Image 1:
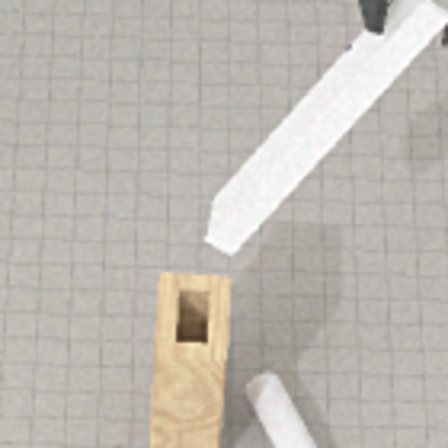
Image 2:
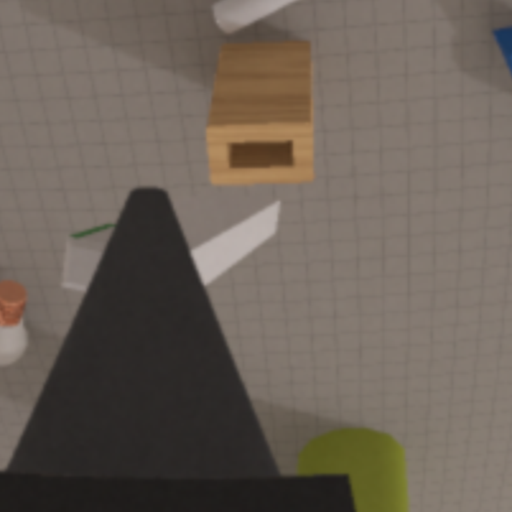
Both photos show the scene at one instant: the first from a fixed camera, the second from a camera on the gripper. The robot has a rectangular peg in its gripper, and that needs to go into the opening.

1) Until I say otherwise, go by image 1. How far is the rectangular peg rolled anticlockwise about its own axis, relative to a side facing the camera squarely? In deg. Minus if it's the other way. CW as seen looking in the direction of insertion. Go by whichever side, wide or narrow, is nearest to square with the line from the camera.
20

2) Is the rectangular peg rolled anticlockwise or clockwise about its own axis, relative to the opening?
clockwise

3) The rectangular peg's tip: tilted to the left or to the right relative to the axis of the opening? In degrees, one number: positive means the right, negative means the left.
-30

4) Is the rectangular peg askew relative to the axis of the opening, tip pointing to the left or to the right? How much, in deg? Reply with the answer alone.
left, 30 deg

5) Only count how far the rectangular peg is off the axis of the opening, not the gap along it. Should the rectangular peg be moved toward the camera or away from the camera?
toward the camera

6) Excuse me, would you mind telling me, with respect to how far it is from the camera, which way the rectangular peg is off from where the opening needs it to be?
Too far from the camera

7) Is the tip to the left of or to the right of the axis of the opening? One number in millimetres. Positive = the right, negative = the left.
5.7

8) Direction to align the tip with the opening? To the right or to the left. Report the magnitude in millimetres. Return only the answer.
left, 5.7 mm

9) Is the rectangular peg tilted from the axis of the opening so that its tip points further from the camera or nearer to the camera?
nearer
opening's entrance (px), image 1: (193, 316)
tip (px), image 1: (220, 229)
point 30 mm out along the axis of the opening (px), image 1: (197, 246)
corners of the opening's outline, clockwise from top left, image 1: (178, 289), (210, 291), (207, 343), (175, 341)
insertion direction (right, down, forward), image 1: [-0.05, 0.57, 0.82]
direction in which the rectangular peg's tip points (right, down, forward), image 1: [-0.55, 0.55, 0.63]
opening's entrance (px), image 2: (260, 154)
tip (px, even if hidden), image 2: (243, 210)
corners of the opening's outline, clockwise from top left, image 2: (226, 142), (292, 140), (293, 166), (229, 168)
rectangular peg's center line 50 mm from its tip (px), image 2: (193, 236)
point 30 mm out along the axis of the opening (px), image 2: (255, 218)
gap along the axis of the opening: 34.5 mm
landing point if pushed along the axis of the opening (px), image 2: (250, 137)
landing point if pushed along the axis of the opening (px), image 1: (214, 310)

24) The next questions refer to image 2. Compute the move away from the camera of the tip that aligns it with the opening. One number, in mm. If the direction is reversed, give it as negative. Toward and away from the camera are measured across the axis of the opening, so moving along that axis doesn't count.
5.4

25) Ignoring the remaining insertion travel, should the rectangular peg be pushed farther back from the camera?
Yes.
